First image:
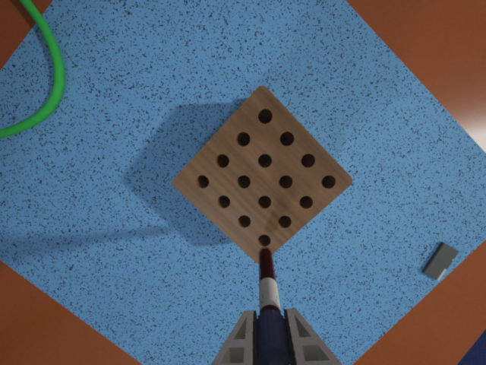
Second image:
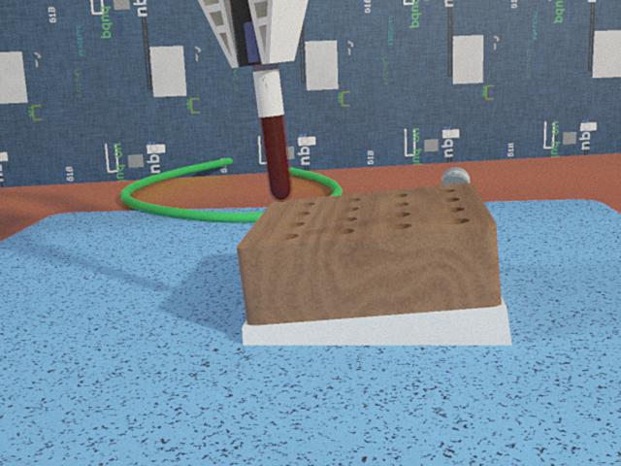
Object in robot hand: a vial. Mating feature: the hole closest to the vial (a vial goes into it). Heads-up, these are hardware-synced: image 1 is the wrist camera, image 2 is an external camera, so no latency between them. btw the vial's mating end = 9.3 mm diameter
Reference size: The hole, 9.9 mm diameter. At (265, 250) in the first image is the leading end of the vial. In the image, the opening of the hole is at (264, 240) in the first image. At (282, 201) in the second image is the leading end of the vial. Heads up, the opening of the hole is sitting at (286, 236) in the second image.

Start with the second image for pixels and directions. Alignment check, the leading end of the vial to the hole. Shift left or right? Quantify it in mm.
0 mm
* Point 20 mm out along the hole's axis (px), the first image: (265, 255)
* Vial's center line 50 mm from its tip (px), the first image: (270, 315)
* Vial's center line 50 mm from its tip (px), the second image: (265, 68)
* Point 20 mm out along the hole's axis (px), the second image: (279, 186)
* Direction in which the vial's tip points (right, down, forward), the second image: [0.11, 0.97, 0.22]
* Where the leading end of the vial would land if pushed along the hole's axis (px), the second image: (286, 236)
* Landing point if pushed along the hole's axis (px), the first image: (264, 240)
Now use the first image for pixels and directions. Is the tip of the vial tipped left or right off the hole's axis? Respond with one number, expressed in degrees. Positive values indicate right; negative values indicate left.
0
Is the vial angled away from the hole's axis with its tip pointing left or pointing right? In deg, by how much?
0°
